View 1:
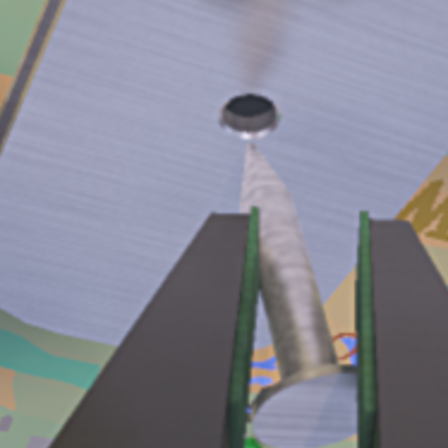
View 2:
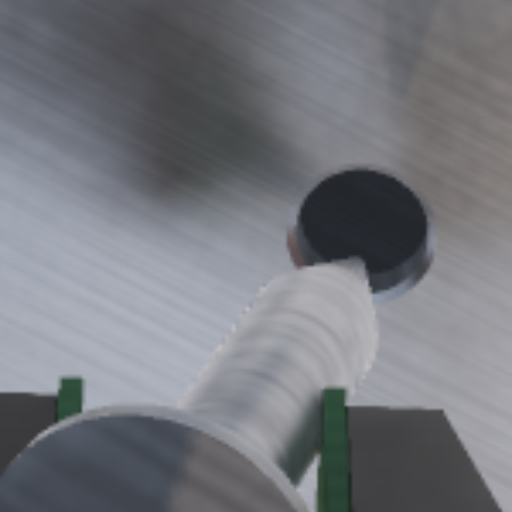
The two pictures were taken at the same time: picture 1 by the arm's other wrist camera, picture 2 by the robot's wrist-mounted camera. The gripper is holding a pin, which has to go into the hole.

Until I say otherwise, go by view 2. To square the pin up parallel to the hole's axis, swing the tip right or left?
Left

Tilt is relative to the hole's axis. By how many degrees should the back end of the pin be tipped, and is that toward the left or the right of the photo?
9°, toward the right.
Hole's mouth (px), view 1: (249, 116)
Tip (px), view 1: (250, 145)
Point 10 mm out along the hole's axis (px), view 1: (251, 183)
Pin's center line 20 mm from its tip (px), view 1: (289, 293)
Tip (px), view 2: (355, 265)
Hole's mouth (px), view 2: (361, 235)
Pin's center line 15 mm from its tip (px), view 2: (275, 387)
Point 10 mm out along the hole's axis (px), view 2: (349, 314)
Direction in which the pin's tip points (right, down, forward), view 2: [0.27, -0.30, 0.91]
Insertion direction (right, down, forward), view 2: [0.12, -0.32, 0.94]
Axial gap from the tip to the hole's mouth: 4.4 mm
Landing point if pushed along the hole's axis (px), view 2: (361, 232)
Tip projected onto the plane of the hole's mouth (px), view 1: (249, 117)
